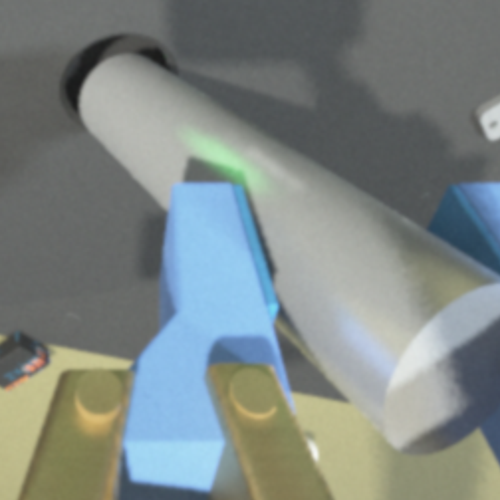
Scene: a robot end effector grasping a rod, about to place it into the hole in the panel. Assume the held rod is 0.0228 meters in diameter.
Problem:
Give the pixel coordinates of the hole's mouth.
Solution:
[119, 85]

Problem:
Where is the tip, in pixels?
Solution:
[123, 98]

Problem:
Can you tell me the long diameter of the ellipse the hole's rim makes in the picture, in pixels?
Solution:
109 px

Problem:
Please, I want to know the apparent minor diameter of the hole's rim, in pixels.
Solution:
87 px

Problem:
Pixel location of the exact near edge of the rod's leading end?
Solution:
[106, 60]

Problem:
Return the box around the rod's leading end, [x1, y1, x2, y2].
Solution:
[80, 53, 164, 141]

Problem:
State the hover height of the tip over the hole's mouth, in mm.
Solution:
3.7 mm

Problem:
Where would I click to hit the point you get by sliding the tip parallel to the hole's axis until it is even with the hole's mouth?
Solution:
[119, 89]

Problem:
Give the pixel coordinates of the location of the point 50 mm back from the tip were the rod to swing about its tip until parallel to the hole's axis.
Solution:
[185, 261]

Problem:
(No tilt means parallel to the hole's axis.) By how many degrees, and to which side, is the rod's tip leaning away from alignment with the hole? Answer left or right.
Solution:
16 degrees, left

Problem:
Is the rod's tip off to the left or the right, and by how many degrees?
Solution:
The left, 16°

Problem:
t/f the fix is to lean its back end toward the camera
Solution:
false

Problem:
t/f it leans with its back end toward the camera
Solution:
true

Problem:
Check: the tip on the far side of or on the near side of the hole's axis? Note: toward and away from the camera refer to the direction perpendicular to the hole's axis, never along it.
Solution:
far side

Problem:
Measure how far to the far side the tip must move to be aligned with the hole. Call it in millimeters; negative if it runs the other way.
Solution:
-1.3
